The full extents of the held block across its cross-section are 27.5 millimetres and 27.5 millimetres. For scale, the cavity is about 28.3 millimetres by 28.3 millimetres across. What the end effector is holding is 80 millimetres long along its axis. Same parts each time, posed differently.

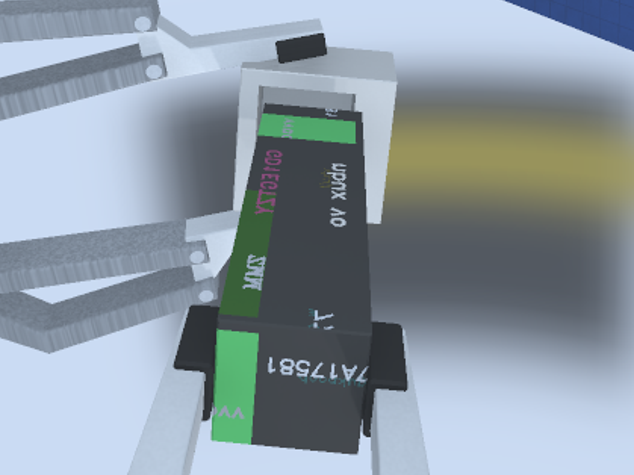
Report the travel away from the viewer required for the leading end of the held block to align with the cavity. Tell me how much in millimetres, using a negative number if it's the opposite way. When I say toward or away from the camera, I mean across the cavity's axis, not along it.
-0.9
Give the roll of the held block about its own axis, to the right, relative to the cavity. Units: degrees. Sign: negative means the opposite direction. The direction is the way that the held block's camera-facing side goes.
0
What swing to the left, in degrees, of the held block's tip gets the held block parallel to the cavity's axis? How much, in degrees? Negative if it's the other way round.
0
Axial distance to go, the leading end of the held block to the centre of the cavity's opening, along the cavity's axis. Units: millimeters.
7.2 mm

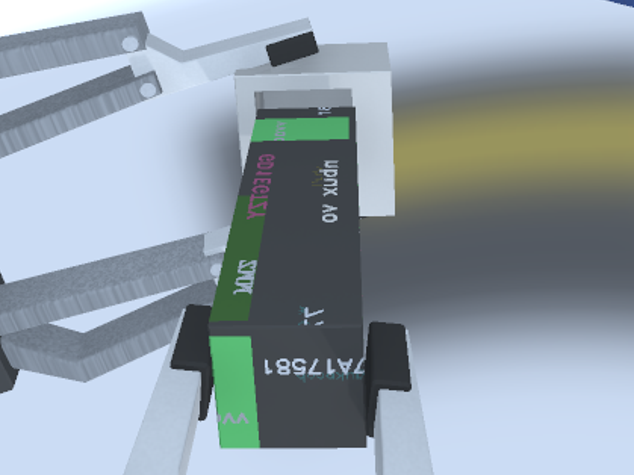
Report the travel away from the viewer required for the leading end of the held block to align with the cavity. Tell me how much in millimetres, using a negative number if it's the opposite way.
-1.6
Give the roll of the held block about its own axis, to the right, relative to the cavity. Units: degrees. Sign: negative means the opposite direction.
0
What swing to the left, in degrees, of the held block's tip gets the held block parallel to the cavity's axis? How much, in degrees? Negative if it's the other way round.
0
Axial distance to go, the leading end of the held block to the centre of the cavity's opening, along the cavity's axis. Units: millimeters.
6.3 mm

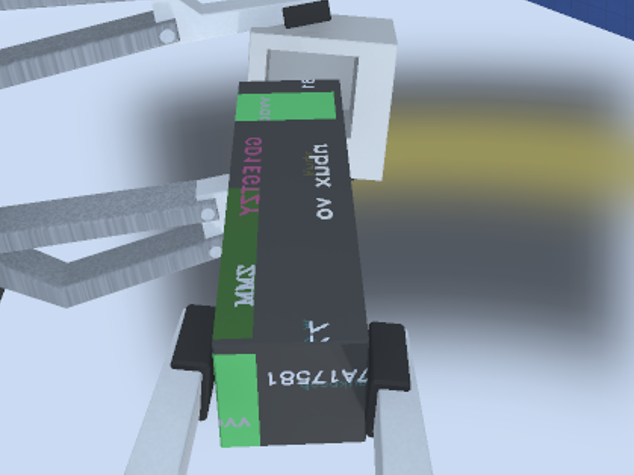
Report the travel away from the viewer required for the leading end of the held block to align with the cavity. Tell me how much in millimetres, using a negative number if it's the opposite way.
+3.1
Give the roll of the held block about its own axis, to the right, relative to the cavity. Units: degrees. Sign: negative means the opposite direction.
-5
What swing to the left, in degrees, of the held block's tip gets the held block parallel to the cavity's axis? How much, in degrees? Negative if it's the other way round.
-4
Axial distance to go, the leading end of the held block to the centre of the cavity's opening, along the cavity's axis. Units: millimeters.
22.1 mm

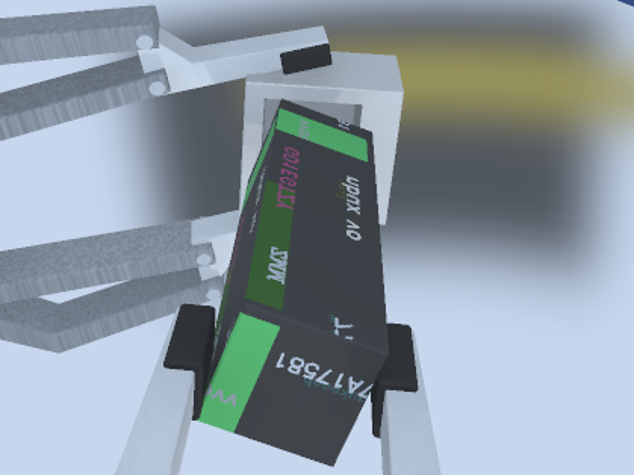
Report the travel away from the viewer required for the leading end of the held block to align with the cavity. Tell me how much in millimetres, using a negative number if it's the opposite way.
+0.1
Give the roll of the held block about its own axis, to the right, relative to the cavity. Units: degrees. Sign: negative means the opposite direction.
+16
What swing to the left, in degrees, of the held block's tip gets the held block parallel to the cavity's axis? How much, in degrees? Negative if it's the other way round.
+2
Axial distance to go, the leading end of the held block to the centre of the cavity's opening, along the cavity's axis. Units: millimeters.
6.0 mm

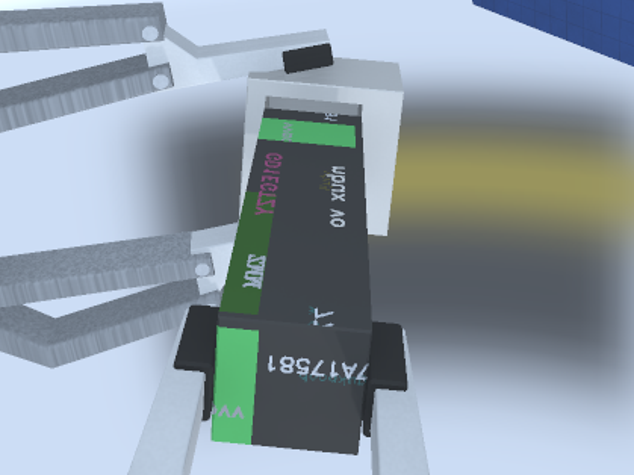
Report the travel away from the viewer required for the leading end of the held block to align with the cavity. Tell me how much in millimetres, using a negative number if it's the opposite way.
0.0
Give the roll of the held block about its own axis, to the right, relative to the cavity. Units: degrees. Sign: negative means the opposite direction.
0
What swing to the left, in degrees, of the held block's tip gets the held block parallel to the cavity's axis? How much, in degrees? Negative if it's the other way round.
0
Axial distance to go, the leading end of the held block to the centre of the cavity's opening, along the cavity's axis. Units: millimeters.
6.2 mm

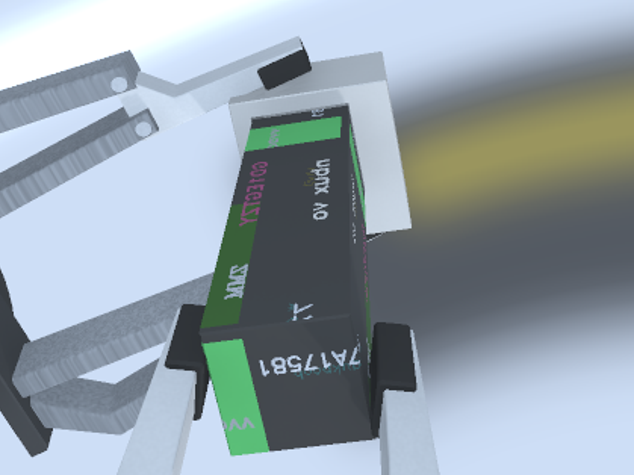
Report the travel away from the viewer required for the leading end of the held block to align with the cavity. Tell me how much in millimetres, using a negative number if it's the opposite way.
+0.2
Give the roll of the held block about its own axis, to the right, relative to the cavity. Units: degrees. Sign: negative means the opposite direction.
0
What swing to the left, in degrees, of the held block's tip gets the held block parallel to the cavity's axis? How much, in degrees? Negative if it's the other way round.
0
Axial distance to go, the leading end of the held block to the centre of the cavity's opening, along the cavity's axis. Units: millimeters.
0.6 mm

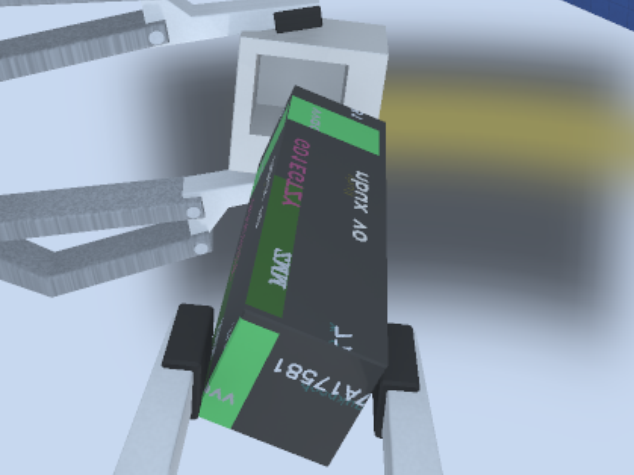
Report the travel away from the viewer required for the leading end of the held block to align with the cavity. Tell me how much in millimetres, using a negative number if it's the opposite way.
-0.8
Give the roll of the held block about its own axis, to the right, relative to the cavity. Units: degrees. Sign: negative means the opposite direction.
+16
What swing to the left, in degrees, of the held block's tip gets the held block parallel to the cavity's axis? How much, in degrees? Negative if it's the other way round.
+2
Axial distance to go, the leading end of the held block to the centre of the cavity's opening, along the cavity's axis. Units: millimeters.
19.7 mm

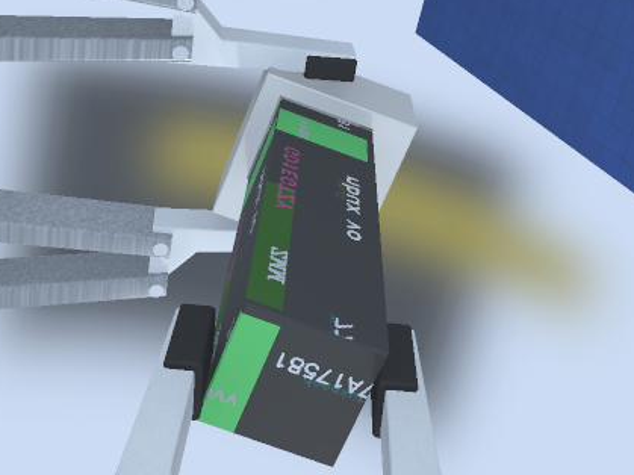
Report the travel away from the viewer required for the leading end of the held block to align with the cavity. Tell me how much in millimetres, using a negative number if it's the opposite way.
-0.1
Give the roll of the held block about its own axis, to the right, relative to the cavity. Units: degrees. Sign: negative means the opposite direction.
0
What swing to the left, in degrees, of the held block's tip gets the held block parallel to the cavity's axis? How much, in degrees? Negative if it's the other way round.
+1
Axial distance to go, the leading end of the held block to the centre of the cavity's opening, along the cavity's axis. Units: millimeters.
0.3 mm
